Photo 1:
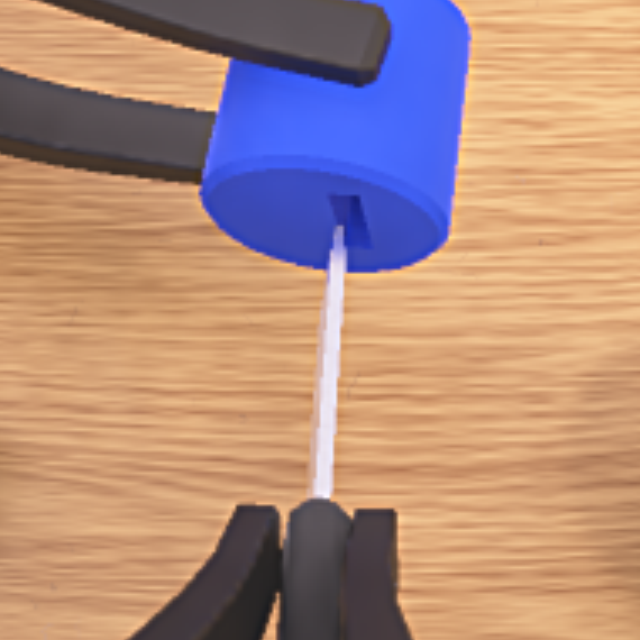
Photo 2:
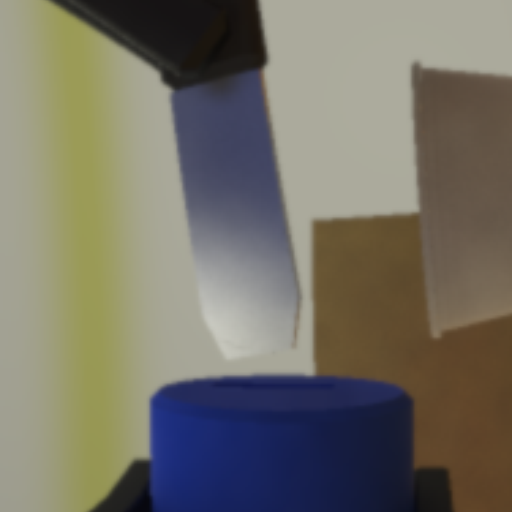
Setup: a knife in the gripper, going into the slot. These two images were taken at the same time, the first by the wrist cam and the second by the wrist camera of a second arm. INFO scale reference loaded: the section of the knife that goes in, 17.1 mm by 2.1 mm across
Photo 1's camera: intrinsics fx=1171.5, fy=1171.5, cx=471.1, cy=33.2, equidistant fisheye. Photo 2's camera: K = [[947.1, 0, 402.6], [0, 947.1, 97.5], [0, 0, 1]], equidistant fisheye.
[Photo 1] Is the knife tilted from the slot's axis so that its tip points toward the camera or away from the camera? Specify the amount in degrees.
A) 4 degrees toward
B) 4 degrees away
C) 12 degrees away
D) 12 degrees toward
C
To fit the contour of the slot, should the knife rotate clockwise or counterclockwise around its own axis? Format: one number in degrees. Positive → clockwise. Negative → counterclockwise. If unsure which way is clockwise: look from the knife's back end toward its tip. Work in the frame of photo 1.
-14
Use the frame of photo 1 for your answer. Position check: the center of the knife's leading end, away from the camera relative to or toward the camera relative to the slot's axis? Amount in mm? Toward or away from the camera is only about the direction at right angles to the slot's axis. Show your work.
Photo 1: tip at (335, 247), slot at (351, 222)
Photo 2: tip at (260, 354), slot at (273, 385)
Let g be the gap along the axis, d the offset away from photo 1's camera, and s the offset to the right in photo 1
s ≈ -2.0 mm
In photo 1 it looks 4.3 mm out along the axis: 0.91 g + 0.42 d = 4.3
In photo 2 it looks -2.1 mm across the axis (right is positive): 0.95 d + 0.3 s = -2.1
Solving: g = 5.5 mm, d = -1.6 mm
=> 1.6 mm toward
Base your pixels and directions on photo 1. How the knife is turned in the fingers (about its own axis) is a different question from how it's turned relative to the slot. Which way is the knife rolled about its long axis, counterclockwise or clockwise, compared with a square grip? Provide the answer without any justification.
Clockwise
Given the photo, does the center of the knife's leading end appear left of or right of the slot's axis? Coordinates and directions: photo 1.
Left
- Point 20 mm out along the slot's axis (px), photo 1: (334, 336)
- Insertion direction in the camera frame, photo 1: [0.09, -0.82, 0.57]
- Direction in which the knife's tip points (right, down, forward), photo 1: [-0.01, -0.70, 0.71]
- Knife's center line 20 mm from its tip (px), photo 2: (239, 235)
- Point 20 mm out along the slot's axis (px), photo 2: (272, 266)
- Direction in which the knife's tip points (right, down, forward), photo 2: [0.19, 0.95, -0.26]
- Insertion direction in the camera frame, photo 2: [0.01, 0.99, -0.16]
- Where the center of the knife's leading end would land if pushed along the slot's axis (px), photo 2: (260, 386)
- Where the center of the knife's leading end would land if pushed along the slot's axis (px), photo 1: (340, 216)
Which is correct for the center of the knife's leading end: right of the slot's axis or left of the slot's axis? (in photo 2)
Left
